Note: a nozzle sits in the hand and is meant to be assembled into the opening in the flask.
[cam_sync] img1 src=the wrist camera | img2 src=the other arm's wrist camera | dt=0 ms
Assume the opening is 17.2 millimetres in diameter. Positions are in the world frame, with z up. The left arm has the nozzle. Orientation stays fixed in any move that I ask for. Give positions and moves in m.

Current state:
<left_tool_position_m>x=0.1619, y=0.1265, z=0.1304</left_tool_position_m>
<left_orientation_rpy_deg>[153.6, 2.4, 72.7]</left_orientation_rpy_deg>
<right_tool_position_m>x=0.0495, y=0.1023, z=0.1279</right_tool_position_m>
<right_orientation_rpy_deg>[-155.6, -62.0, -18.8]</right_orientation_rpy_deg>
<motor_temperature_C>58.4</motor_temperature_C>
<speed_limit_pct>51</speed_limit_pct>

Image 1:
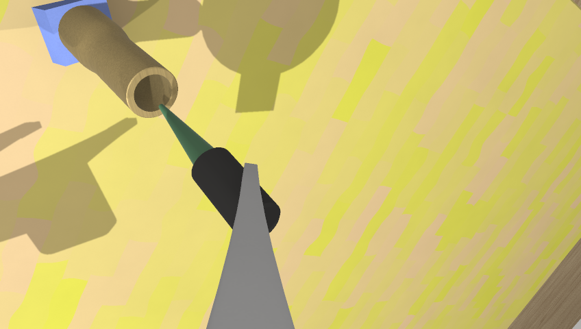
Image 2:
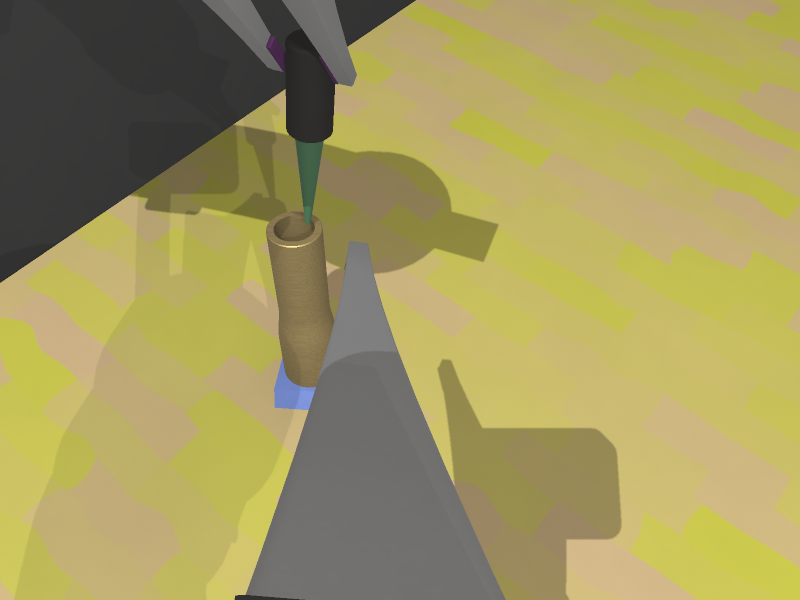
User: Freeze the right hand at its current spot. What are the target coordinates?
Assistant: x=0.0495, y=0.1023, z=0.1279
